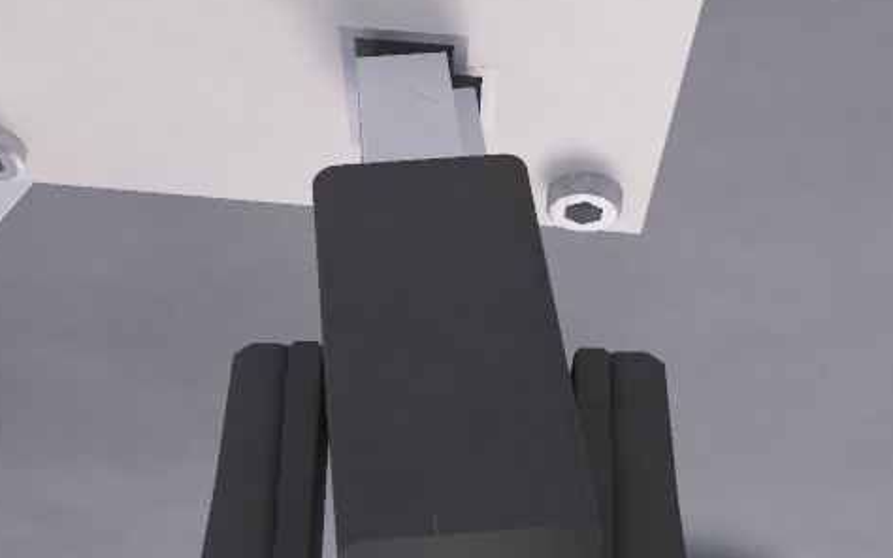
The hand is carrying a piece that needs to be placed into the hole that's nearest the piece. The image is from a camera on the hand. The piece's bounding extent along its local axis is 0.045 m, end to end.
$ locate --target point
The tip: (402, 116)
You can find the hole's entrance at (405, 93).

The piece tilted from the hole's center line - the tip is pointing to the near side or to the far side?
Far side
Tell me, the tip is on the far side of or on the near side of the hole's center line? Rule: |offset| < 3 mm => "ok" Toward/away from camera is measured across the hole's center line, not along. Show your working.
Tip at (402, 116), hole at (405, 93)
Gap along the axis ≈ 2.2 mm
Pushed straight in, it lands at (405, 93)
Its miss has a component of 0.3 px to the near side
Scale that way ≈ 8.08 px/mm
Offset = 0.3 / 8.08 = 0.0 mm
Final answer: ok
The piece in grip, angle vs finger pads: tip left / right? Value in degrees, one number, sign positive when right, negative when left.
-7
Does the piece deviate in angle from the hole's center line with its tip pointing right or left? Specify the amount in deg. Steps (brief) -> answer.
Tip at (402, 116)
30 mm back along its center line: (441, 420)
If it were straight, that would be at (355, 478)
The difference has a component of 75.0 px right
At about 15.05 px/mm, that's 75.0 / 15.05 = 5.0 mm
Its tail end leans asin(5.0 / 30) = 10° that way, so its tip points left
Final answer: 10 deg left
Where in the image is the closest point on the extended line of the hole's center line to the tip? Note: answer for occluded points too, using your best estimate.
(402, 117)
